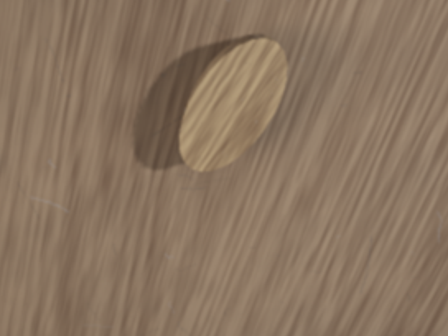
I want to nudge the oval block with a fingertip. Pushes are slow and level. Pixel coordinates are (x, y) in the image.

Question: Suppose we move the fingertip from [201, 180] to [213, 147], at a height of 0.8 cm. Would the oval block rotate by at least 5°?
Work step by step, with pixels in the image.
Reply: In the image, it goes mostly up.
The center of mass is at [231, 102].
The push's line passes through the center of mass.
Pushing up, through the center of mass, slides it with almost no turn.
Answer: No
